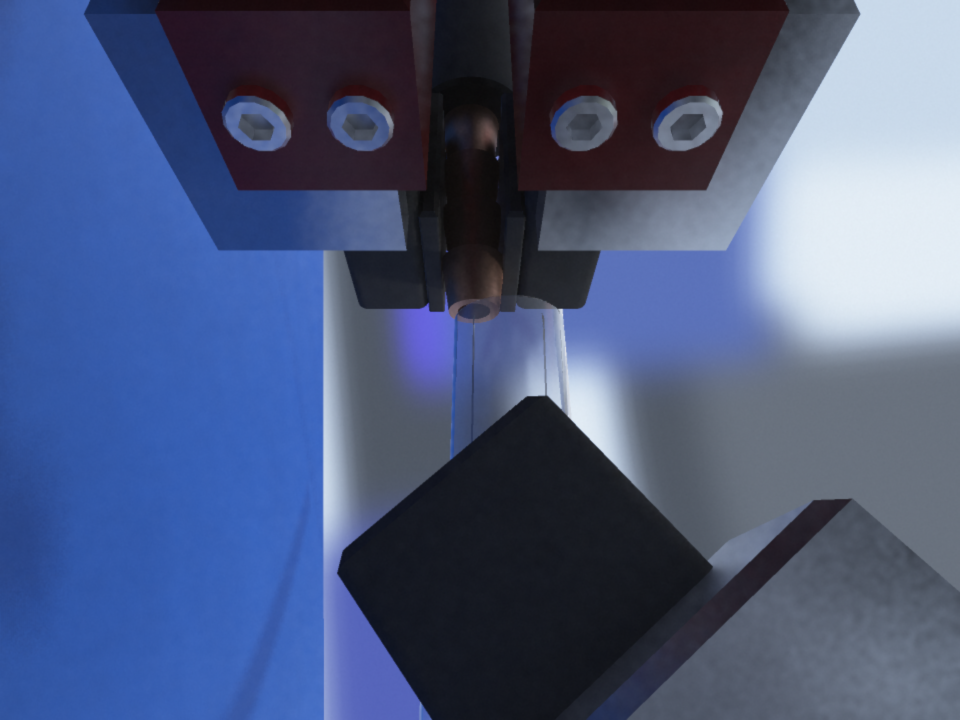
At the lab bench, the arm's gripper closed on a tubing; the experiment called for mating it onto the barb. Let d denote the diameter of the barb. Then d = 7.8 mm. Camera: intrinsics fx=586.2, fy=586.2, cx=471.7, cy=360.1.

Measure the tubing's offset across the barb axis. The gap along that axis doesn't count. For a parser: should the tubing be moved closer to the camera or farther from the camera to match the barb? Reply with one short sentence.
It should be moved farther from the camera.
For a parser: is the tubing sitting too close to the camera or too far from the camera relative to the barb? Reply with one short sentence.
It is too close to the camera.
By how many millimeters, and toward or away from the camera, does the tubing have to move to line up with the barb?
1.6 mm away from the camera.
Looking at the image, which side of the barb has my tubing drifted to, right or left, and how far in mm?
Right, 4.0 mm
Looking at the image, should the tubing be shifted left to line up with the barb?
Yes
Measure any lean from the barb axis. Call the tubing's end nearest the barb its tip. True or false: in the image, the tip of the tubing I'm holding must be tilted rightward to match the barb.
False
